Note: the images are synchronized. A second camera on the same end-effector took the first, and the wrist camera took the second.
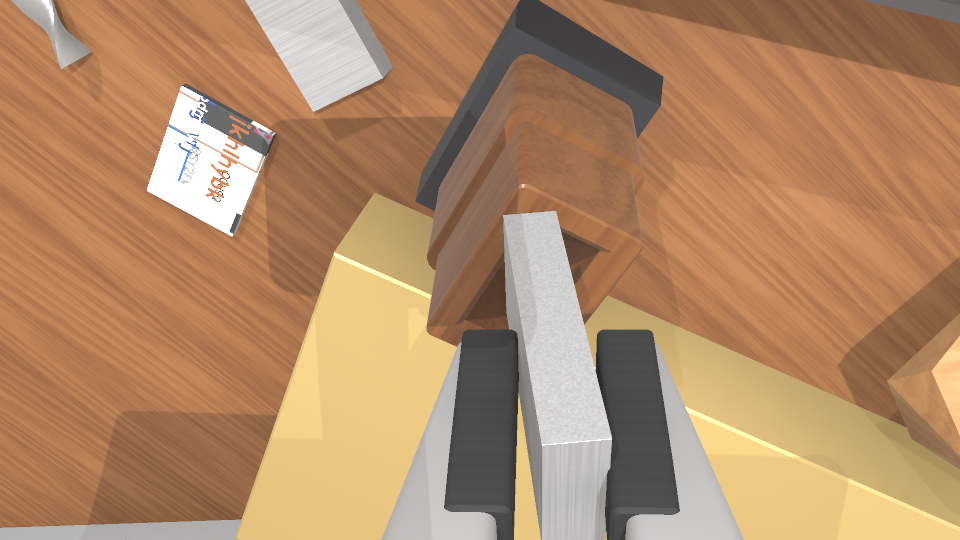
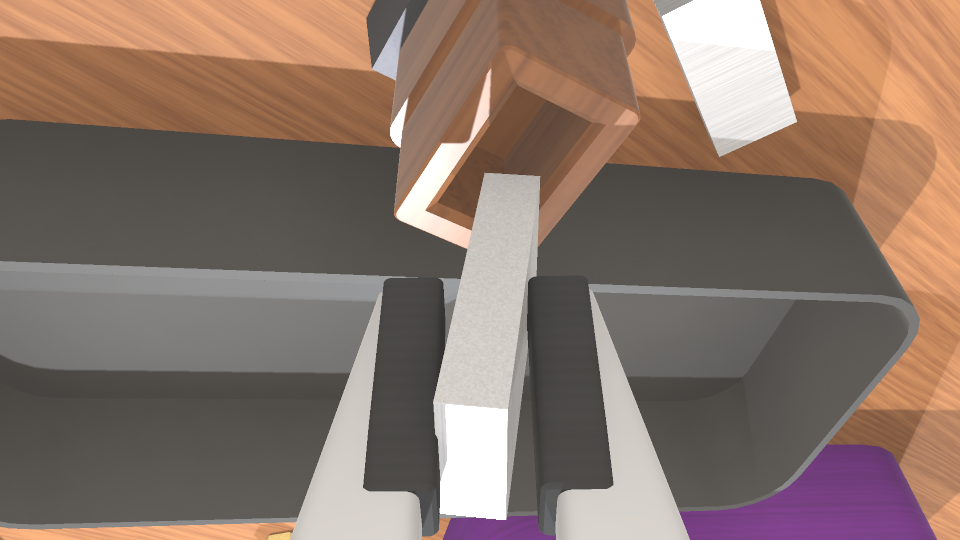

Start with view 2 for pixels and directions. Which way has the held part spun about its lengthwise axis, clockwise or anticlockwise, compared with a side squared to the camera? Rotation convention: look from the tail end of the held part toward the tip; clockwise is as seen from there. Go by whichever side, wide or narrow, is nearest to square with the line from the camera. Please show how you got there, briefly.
Across its tip, its midline runs from (485, 226) to (538, 230)
Square to the camera, that would run from (485, 224) to (537, 232)
So it's rolled about 7° anticlockwise
So: Anticlockwise
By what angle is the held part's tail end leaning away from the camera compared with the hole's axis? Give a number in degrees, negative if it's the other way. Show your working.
If it were straight, the held part would be seen about 40° from end-on
It's seen about 37° from end-on
Its tail end leans 40 - 37 = 3° nearer to the camera, so its tip points further from the camera
So: -3
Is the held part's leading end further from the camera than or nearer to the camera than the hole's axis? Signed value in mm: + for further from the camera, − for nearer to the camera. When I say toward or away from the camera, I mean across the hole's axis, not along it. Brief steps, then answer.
View 2: tip at (511, 228), hole at (512, 169)
View 1: tip at (530, 263), hole at (530, 290)
Let g be the gap along the axis, d the offset away from view 2's camera, and s the offset to the right in view 2
s ≈ -0.5 mm
In view 2 it looks 8.6 mm out along the axis: 0.6 g + 0.8 d = 8.6
In view 1 it looks -4.3 mm out along the axis: 0.59 g - 0.8 d + 0.06 s = -4.3
Solving: g = 3.6 mm, d = 8.0 mm
So: 8.0
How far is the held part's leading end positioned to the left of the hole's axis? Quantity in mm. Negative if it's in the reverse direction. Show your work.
Tip at (511, 228), hole at (512, 169)
Gap along the axis ≈ 3.7 mm
Pushed straight in, it lands at (510, 212)
Its miss has a component of 3.2 px to the left
Scale that way ≈ 6.84 px/mm
Offset = 3.2 / 6.84 = 0.5 mm
So: 0.5
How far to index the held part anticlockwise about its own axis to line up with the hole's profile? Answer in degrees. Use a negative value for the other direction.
-30
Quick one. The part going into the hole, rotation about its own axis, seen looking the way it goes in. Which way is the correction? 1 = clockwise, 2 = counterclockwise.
1
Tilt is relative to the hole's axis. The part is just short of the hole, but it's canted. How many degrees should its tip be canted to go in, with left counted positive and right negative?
+7°
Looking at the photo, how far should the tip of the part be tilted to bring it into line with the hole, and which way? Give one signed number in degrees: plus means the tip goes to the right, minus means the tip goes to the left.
-7°
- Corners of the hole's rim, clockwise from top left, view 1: (533, 222), (600, 255), (527, 353), (464, 324)
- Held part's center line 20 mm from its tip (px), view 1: (547, 353)
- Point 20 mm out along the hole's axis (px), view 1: (529, 373)
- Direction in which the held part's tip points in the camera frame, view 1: [-0.08, -0.62, 0.78]
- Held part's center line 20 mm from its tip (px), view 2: (496, 319)
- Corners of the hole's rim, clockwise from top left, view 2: (517, 90), (592, 127), (507, 238), (436, 207)
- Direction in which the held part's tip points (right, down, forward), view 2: [0.13, -0.62, 0.77]
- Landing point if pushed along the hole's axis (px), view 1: (530, 249)
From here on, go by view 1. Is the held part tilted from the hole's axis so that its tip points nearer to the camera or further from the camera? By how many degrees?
Nearer, 4 deg
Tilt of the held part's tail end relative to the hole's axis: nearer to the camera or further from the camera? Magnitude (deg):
Further, 4 deg
